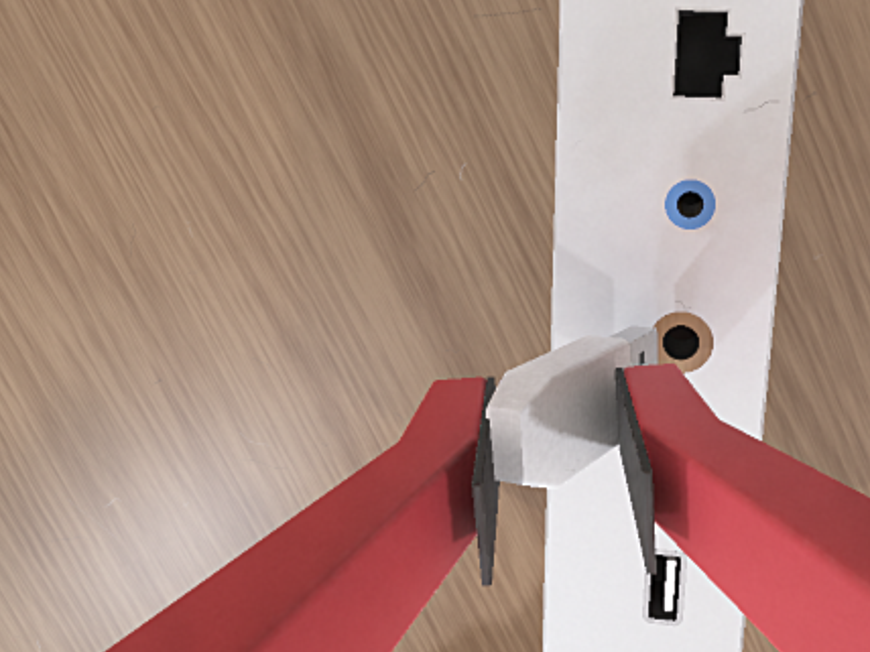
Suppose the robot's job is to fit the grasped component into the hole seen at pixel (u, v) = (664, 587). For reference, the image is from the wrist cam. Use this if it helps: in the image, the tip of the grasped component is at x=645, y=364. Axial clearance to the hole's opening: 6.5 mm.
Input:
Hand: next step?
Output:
Tilt the grasped component's back end 22° to the right, pivoting on its tip. Roll it 5° clockwise, as seen from its back end. Shift the grasped component 7.0 mm to the right and 41.6 mm away from the viewer. Then guide it straight in.
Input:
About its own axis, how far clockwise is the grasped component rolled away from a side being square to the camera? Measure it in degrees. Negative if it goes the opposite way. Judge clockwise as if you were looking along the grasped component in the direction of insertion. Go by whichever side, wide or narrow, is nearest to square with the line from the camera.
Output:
32
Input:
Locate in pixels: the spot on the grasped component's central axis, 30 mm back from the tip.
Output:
x=542, y=423
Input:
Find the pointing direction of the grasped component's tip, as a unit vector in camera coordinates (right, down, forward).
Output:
[0.51, -0.19, 0.84]
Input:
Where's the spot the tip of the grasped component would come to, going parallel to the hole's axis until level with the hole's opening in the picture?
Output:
x=647, y=352
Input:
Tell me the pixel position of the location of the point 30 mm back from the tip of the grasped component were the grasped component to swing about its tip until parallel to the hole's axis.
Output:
x=630, y=442
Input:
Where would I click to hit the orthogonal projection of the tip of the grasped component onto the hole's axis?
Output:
x=662, y=609
